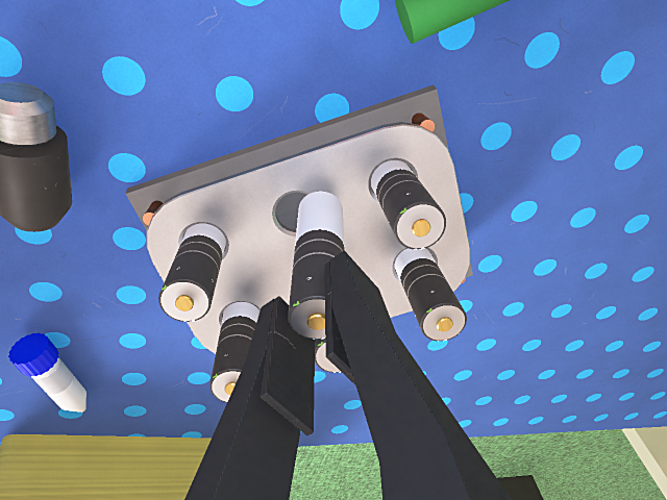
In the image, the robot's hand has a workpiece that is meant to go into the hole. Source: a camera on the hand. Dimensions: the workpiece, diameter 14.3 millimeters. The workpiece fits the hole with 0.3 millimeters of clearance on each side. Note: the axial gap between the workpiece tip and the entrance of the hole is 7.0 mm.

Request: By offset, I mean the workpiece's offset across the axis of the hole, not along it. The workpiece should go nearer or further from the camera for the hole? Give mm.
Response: Further, 3.4 mm.
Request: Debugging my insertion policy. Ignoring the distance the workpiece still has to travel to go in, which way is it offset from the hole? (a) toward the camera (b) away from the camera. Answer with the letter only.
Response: a
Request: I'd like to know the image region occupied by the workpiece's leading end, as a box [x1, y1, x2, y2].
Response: [298, 190, 342, 228]
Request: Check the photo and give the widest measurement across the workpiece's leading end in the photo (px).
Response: 44 px
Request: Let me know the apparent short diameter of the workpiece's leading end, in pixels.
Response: 38 px
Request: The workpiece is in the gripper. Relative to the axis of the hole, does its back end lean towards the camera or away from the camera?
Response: away
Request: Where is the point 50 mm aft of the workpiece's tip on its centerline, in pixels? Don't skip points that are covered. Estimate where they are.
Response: (317, 319)
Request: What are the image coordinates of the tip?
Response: (320, 210)
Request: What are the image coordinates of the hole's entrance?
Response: (297, 214)
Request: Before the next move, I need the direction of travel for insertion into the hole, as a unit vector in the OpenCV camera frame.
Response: [-0.09, -0.46, 0.88]
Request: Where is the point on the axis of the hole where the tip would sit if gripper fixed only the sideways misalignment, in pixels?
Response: (297, 222)
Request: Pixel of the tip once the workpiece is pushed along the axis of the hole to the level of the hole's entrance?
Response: (319, 202)
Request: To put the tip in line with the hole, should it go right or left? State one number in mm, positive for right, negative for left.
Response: -7.9
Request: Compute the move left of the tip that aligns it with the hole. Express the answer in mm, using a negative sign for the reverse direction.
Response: 7.9
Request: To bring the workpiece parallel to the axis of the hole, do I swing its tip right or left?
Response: left
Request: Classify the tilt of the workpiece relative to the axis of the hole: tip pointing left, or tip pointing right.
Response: right
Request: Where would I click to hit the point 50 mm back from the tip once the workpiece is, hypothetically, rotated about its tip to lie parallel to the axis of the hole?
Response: (336, 294)
